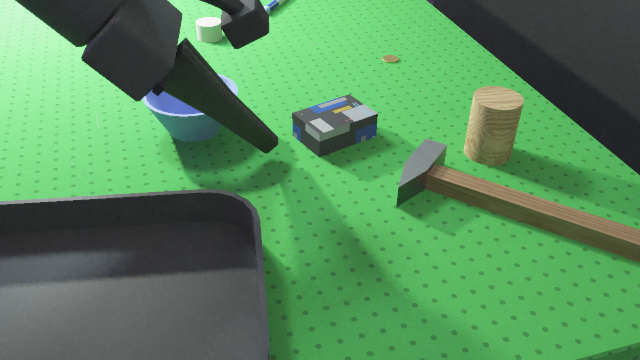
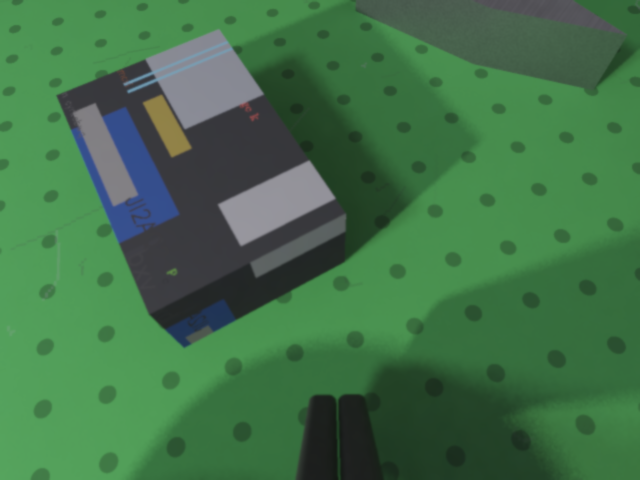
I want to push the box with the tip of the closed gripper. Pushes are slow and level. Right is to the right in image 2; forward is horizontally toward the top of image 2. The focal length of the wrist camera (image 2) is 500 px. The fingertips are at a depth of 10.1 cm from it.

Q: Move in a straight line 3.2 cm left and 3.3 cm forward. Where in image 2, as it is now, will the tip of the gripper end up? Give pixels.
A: (196, 279)

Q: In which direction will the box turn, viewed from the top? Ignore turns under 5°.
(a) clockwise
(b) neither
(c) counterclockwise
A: a

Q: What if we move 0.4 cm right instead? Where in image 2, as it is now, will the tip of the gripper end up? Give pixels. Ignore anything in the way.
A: (358, 426)

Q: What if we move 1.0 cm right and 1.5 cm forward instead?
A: (385, 352)

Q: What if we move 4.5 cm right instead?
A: (563, 426)

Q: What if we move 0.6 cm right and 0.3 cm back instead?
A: (366, 442)
